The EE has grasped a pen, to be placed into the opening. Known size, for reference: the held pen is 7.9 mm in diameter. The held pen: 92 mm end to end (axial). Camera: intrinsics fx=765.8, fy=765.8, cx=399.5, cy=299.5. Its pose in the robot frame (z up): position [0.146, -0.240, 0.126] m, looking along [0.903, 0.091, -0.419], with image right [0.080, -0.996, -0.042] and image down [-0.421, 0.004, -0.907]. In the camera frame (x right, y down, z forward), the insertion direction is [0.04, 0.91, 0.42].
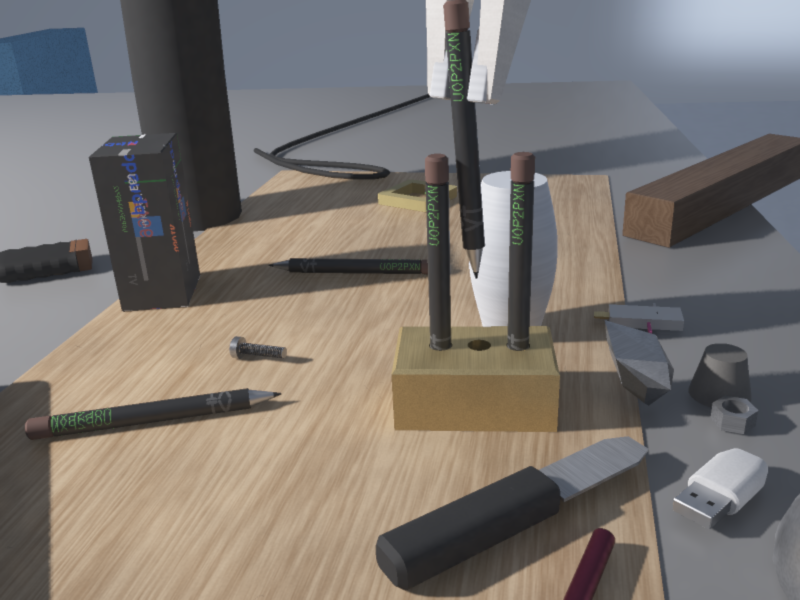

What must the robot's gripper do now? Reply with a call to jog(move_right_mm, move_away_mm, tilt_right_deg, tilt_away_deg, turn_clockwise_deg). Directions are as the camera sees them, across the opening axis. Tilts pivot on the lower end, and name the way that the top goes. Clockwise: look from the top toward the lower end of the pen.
jog(1.0, -1.5, 4, -3, 0)
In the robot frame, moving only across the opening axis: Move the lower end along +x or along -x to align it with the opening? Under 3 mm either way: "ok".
ok
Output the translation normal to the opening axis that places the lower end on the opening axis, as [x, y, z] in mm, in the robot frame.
[-1.5, -1.0, 0.0]
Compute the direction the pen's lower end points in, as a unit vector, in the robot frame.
[-0.05, -0.07, -1.00]
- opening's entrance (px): (479, 345)
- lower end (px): (476, 278)
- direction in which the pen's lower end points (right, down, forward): [0.11, 0.92, 0.37]
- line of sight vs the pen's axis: 69.3°
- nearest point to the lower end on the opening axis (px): (479, 280)
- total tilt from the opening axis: 4.8°
